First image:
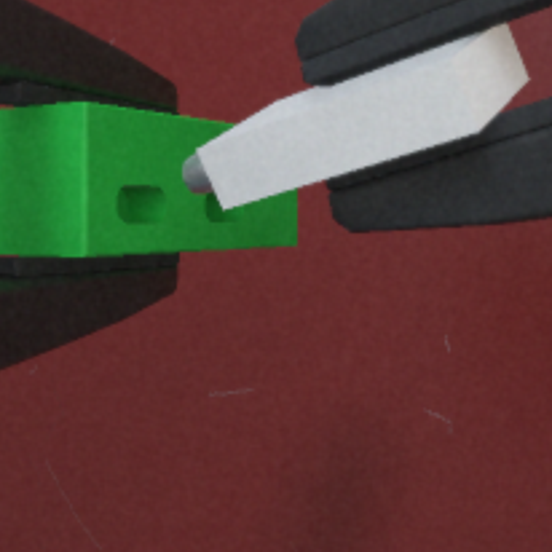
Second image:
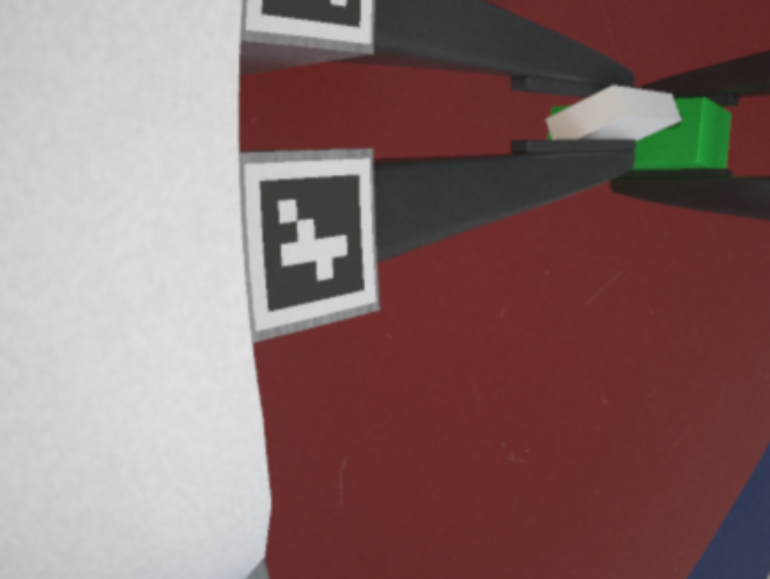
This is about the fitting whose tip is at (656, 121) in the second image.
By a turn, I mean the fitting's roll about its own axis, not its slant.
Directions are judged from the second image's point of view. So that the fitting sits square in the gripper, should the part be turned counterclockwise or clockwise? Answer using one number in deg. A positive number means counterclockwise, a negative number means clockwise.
-22
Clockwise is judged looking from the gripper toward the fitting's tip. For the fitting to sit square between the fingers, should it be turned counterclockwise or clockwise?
clockwise
